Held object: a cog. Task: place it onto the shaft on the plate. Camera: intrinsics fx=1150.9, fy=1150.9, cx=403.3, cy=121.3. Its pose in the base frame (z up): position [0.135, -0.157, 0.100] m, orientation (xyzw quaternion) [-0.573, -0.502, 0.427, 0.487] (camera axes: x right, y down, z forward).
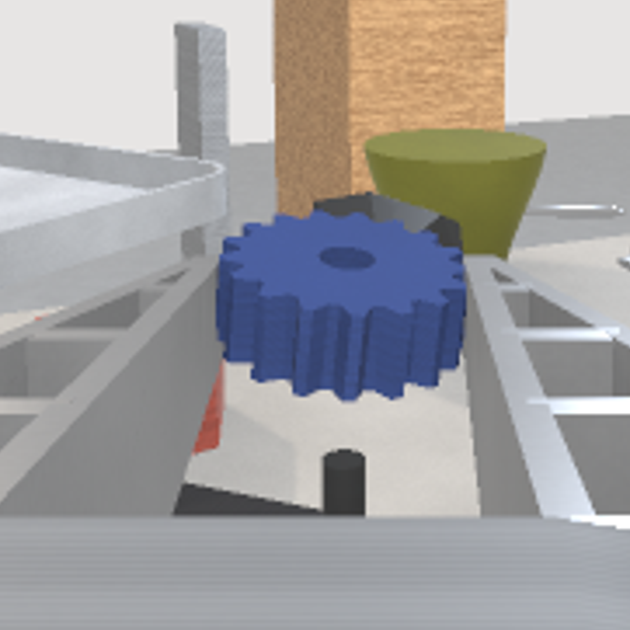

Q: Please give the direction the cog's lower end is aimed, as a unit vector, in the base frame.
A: [-0.14, -0.09, -0.99]
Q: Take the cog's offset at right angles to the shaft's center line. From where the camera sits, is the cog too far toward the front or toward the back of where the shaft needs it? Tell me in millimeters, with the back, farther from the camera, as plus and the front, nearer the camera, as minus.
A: -4.6 mm
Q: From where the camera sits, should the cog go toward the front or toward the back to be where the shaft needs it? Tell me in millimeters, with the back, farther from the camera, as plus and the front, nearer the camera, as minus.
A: +4.6 mm
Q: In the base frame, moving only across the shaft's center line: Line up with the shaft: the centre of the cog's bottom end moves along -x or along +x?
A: -x
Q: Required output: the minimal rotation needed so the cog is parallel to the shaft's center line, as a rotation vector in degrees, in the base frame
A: [5, -8, 0]
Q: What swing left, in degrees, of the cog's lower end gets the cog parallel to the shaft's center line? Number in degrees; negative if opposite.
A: -5.9
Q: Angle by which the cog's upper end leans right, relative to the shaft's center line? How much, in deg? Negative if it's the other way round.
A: 5.9
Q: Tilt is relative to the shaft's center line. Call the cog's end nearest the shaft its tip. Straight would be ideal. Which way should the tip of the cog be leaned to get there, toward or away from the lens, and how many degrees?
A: Toward the lens, 7.6°
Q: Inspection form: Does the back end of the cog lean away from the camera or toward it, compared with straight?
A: The back end leans 7.6° toward the camera.
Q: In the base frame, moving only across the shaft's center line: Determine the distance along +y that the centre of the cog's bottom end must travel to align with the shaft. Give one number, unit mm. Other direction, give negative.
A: 0.8
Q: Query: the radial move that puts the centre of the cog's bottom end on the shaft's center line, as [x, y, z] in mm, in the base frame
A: [-4.5, 0.8, 0.0]
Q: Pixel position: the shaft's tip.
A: (343, 459)
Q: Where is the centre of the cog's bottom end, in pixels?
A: (339, 337)
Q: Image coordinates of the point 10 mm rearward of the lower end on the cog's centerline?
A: (345, 269)
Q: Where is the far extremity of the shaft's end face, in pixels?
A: (343, 449)
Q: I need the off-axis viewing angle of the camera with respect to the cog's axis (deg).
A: 62.6
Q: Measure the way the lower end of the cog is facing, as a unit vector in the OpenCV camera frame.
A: [-0.11, 0.95, 0.28]
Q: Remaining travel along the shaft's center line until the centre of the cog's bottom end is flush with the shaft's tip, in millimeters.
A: 19.9 mm
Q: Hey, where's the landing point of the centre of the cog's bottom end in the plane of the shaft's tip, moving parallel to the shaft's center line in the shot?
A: (340, 474)
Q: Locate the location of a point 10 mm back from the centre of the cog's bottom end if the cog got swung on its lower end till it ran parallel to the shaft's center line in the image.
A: (338, 266)
